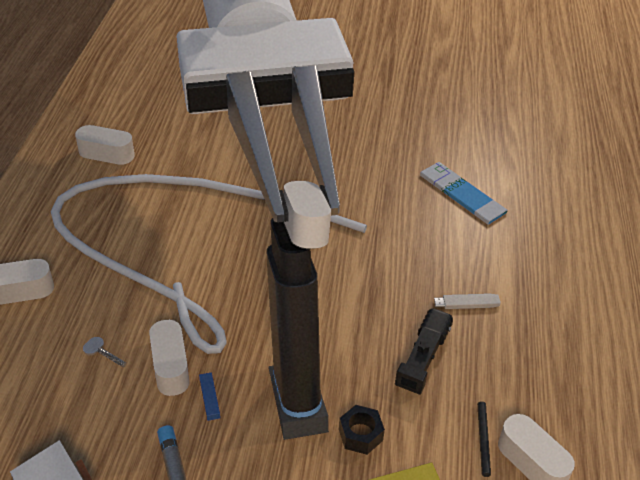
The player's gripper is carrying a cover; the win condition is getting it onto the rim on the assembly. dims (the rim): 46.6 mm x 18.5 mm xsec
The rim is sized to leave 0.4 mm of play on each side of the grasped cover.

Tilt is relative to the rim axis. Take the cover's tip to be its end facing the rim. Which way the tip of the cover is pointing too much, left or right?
It points too much to the left.

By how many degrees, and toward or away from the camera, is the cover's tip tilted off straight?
3 degrees, toward the camera.

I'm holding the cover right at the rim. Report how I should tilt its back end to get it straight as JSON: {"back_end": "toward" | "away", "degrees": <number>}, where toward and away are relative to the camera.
{"back_end": "toward", "degrees": 3}

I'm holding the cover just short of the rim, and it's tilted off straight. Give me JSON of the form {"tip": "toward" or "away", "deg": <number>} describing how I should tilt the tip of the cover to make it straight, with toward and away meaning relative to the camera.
{"tip": "away", "deg": 3}

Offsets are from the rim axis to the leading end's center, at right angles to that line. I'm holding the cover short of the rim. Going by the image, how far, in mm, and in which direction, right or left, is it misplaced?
8.8 mm, right

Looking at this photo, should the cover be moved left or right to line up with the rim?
It should be moved left.
